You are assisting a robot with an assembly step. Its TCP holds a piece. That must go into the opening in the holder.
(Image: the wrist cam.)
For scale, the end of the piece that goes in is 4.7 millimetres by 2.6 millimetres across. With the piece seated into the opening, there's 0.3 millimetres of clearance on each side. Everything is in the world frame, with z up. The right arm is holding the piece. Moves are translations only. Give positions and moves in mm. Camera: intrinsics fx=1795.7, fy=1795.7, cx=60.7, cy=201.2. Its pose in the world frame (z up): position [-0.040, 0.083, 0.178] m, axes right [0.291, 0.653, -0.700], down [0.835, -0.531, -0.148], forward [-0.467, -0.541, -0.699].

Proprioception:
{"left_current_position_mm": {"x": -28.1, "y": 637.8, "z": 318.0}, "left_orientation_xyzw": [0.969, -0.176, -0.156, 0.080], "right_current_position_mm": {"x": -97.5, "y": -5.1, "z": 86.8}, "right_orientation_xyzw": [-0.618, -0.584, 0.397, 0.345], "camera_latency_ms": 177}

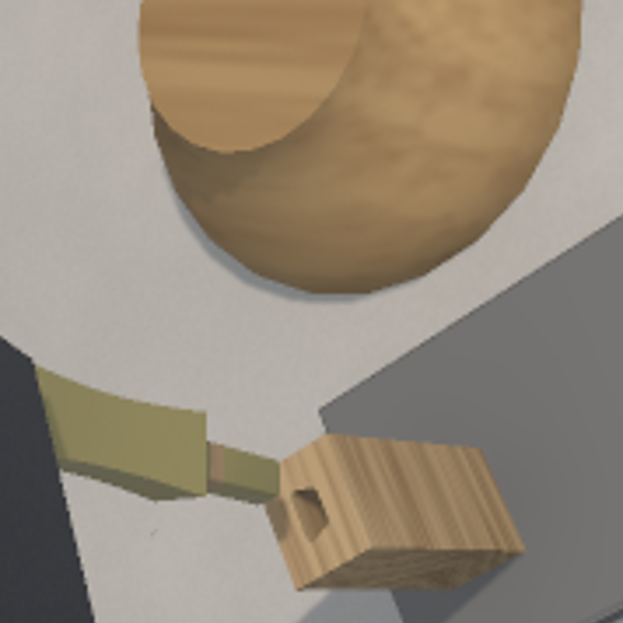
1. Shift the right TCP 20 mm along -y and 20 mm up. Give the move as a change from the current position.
{"x": 0.0, "y": -20.0, "z": 20.0}
